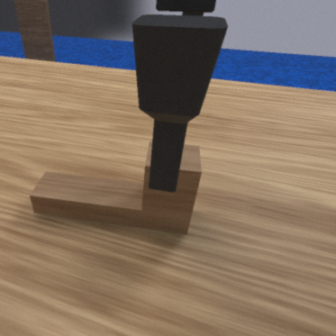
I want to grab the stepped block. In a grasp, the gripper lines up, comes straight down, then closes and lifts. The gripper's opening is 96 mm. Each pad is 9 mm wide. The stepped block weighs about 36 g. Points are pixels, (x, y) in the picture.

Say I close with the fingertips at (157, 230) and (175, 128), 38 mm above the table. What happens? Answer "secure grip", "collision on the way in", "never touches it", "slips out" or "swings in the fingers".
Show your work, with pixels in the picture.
Way in: clear.
The fingers overlap it by 9 mm from their tips.
Width at the pads: 25 mm
Once gripped, the pads press on it head-on.
Weight: about 36 g
Center of mass: (131, 193), 20 mm horizontally from the middle of where it's gripped
The pads can hold that.
Answer: secure grip
